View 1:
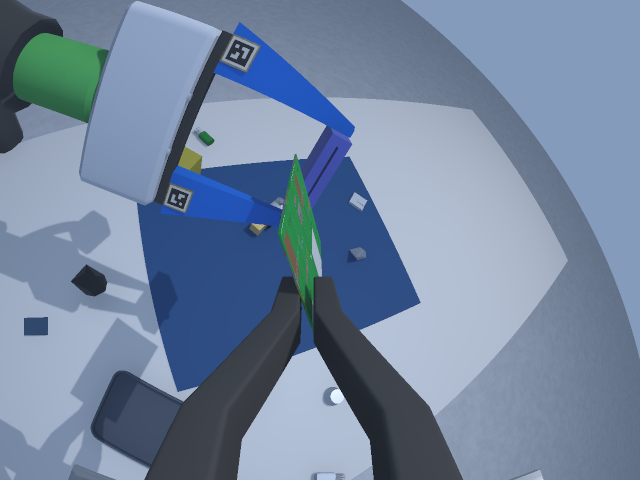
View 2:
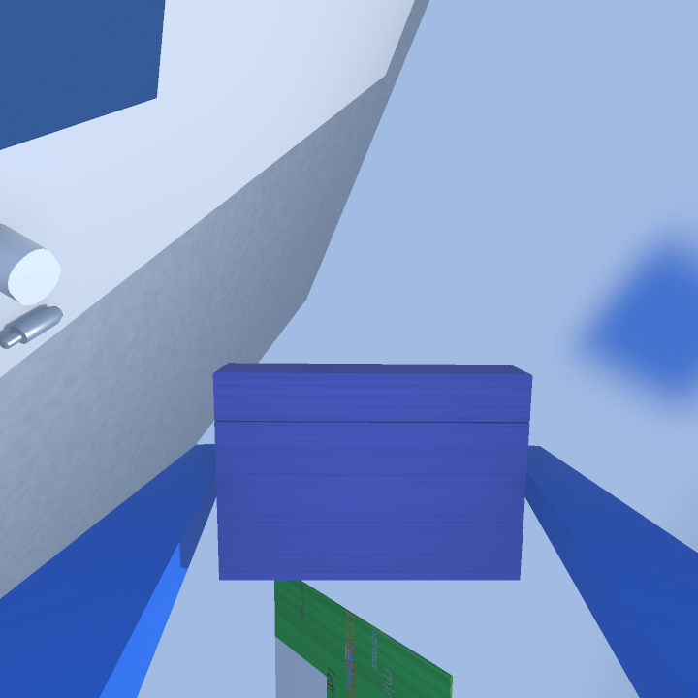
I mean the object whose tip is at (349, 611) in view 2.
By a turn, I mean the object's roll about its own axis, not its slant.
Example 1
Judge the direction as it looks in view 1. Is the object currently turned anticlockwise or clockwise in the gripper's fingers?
Anticlockwise

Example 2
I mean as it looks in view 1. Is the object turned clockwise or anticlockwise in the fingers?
Anticlockwise
